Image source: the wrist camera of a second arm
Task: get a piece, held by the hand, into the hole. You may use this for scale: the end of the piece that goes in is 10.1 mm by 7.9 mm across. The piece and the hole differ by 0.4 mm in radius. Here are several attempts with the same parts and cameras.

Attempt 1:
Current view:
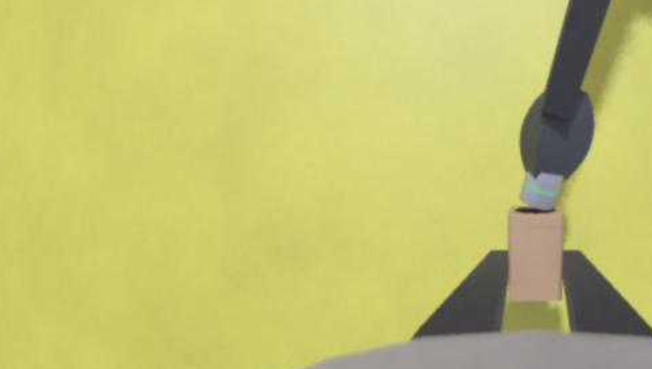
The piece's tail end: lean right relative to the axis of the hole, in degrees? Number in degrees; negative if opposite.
16
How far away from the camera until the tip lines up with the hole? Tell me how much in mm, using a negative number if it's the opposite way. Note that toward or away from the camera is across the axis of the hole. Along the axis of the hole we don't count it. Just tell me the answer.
2.9
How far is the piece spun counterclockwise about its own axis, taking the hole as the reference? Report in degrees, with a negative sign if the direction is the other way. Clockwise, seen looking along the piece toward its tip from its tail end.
32
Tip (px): (536, 202)
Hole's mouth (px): (535, 209)

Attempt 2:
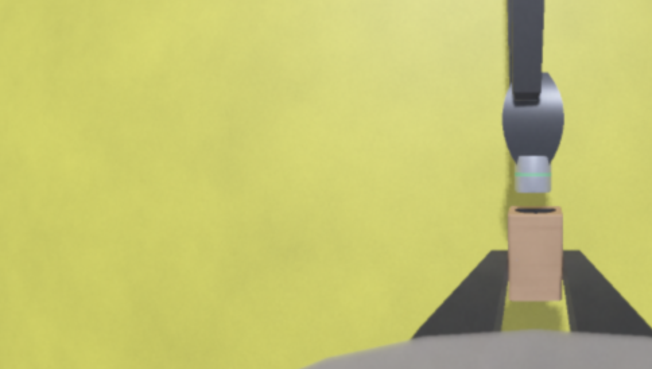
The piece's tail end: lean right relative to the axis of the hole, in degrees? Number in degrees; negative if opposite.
0
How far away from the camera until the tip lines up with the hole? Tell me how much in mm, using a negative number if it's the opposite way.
1.3
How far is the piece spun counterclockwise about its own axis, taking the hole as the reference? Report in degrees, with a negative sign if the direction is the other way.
-1
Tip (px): (533, 191)
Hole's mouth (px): (535, 209)

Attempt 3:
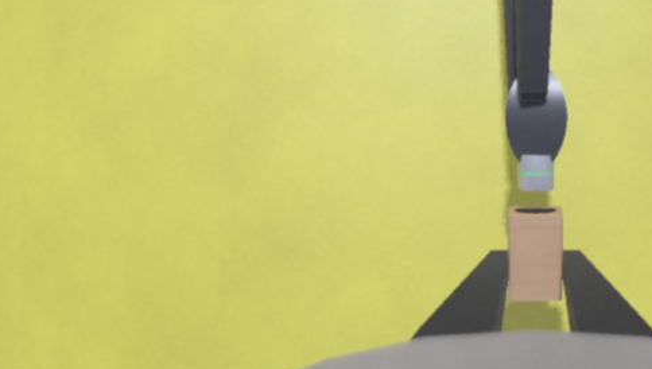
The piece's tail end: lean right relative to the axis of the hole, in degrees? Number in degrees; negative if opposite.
0
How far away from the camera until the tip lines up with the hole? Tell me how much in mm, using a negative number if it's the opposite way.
0.0
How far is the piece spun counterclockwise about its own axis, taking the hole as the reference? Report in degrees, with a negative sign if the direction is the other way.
0
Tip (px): (535, 189)
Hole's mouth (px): (535, 209)

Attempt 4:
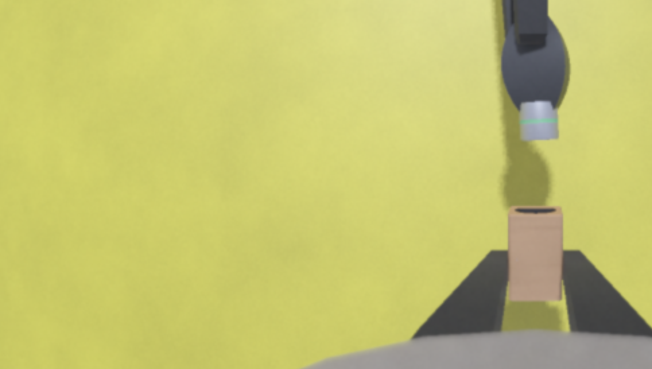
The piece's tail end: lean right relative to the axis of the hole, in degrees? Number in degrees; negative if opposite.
-2
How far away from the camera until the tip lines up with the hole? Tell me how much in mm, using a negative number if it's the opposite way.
7.1
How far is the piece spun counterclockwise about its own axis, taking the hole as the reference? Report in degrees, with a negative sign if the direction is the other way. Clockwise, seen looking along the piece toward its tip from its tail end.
-11
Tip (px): (539, 140)
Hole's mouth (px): (535, 209)

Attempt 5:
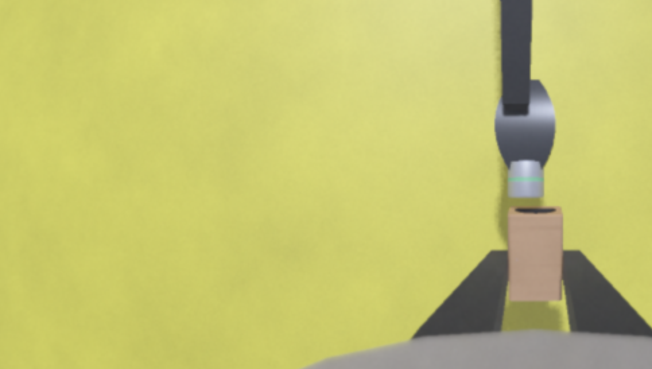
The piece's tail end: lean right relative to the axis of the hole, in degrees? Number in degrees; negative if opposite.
0
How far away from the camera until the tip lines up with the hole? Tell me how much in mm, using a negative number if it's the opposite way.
-0.2
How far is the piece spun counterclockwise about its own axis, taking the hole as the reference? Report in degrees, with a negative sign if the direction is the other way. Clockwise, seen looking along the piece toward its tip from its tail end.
-2
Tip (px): (525, 197)
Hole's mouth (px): (535, 209)

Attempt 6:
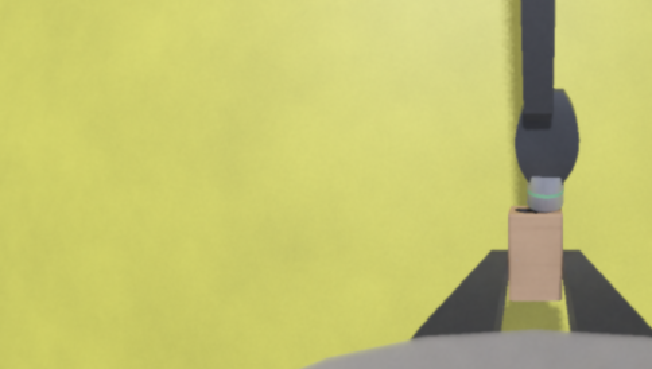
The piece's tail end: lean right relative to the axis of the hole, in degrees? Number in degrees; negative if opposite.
1
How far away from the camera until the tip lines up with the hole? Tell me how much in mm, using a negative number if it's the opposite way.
0.0
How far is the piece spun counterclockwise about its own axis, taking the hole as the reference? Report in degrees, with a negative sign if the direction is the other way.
-1
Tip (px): (545, 204)
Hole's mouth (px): (535, 209)

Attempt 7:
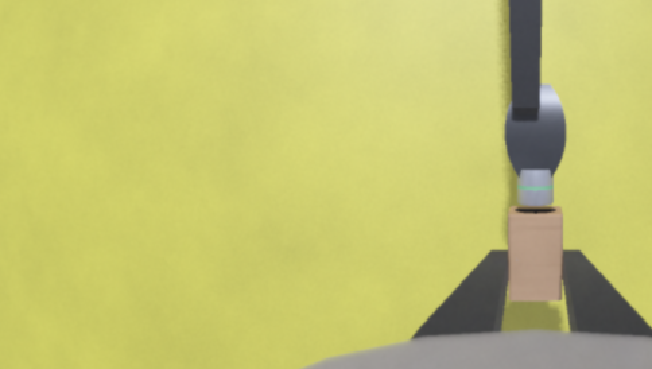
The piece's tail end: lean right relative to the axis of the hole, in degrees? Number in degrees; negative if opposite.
0
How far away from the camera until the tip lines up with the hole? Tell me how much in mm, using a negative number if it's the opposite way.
0.0
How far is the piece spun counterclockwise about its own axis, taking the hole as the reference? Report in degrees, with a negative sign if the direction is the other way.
0
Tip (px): (535, 203)
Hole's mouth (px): (535, 209)

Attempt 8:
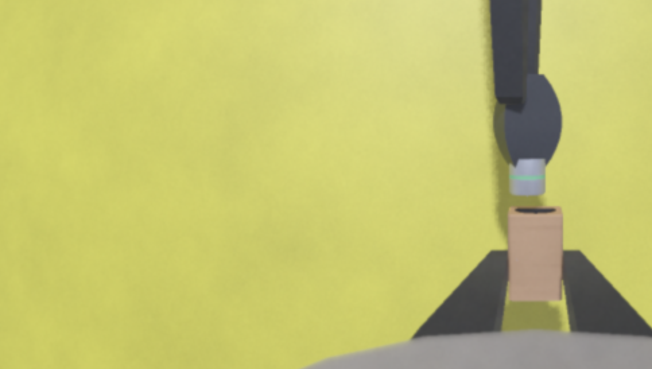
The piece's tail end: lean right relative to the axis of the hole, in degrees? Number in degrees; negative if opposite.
0
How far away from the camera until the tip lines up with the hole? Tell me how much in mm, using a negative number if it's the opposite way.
0.0
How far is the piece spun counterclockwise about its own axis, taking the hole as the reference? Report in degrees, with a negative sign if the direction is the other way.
22
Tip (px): (527, 193)
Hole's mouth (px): (535, 209)
